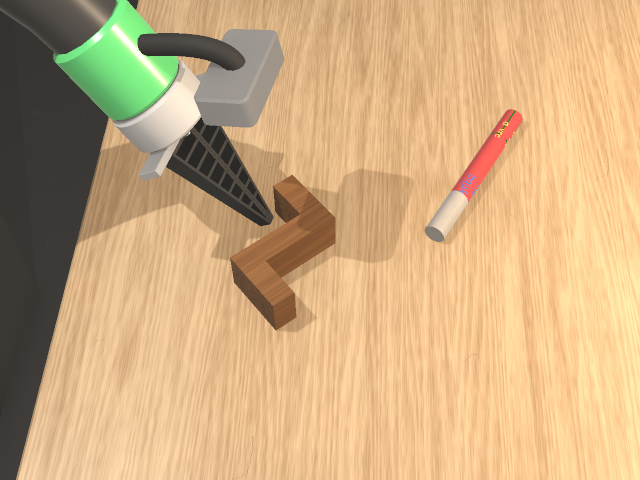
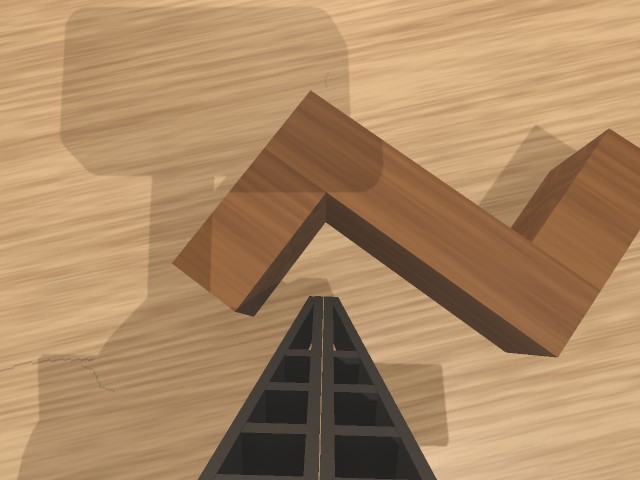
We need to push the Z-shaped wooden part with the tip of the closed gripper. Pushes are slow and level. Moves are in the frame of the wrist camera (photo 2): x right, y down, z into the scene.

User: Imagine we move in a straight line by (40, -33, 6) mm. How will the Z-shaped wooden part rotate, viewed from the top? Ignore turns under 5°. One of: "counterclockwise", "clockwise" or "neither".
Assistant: neither

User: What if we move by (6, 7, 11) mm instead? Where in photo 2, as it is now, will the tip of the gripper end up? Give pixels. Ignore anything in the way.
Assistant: (343, 332)

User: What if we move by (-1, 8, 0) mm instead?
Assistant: (320, 344)

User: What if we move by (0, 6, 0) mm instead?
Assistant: (323, 337)

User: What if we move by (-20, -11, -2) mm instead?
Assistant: (246, 270)

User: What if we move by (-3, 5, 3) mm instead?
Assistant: (310, 329)

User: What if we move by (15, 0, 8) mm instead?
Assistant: (378, 309)
